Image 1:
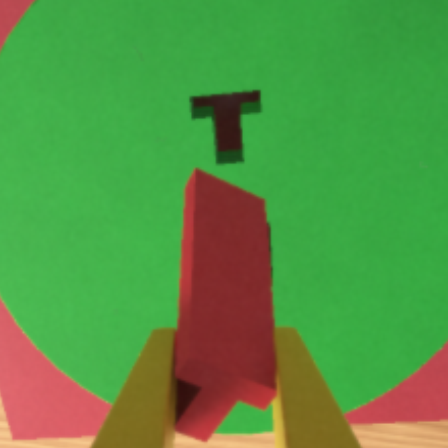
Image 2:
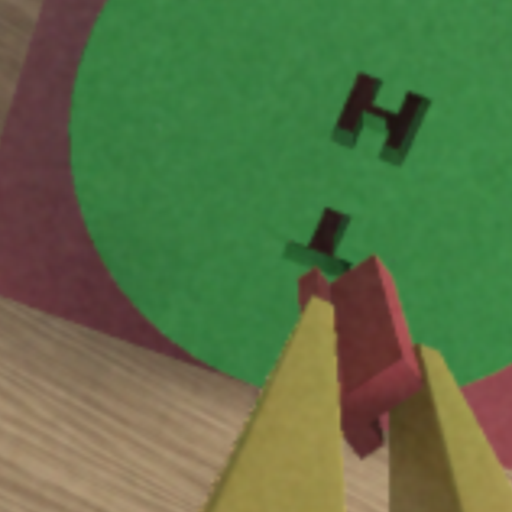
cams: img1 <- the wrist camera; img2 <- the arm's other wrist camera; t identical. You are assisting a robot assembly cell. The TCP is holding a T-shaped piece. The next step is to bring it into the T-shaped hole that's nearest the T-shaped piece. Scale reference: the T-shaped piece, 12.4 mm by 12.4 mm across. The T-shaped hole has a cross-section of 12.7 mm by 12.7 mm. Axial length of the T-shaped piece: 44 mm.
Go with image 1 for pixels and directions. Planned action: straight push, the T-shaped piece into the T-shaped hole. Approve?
No. Swing the T-shaped piece's tail end 3° left and 10° towards the camera, pivoting on its tip. Turn it 33° counterclockwise, as seen from its tail end. Shift the T-shaped piece 1 mm right and 6 mm towards the camera. Then push it straight in.
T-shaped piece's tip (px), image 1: (212, 214)
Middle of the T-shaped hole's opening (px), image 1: (227, 129)
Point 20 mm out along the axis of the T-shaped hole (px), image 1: (224, 166)
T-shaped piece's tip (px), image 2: (351, 286)
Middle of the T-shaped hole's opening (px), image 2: (325, 240)
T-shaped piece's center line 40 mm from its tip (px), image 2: (371, 387)
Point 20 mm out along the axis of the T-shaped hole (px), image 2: (324, 295)
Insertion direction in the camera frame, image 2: [0.02, -0.41, 0.91]
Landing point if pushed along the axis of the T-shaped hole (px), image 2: (349, 218)
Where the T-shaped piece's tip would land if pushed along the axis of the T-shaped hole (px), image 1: (217, 162)
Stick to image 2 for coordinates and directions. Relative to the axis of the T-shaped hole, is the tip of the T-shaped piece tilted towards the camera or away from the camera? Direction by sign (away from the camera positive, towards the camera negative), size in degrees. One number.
10
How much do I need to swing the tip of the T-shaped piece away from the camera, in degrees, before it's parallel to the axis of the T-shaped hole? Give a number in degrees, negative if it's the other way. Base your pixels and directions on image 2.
-10
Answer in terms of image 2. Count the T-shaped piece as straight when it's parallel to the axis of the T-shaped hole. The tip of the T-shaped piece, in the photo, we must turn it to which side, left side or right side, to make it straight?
right
